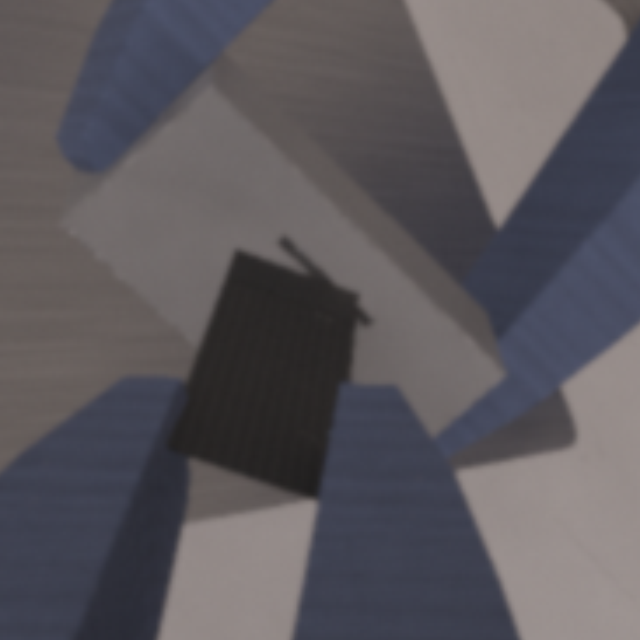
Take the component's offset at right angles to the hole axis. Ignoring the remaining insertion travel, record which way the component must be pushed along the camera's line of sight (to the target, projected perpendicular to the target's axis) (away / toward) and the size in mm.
Away, 5.5 mm

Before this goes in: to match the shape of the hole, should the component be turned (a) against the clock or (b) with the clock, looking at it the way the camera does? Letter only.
b

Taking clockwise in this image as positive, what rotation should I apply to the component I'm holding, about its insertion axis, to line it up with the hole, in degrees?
+27°

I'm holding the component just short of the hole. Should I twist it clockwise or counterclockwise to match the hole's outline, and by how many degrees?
Clockwise, 27 degrees.

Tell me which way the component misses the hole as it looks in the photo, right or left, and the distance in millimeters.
Left, 3.2 millimeters

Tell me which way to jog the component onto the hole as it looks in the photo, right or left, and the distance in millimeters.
Right, 3.2 millimeters

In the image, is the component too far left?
Yes

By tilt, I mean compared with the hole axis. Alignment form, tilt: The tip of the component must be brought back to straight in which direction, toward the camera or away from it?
The tip must be brought back 7° toward the camera.

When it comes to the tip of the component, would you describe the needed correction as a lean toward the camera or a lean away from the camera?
Toward

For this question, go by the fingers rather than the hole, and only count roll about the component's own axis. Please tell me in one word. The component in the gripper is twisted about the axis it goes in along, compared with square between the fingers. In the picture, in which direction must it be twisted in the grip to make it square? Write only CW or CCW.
CCW

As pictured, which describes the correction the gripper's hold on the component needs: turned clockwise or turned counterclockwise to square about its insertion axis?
It needs to be turned counterclockwise.

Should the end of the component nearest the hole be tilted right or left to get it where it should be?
left

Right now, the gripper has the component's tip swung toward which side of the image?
Right

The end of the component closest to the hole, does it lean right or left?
It leans right.
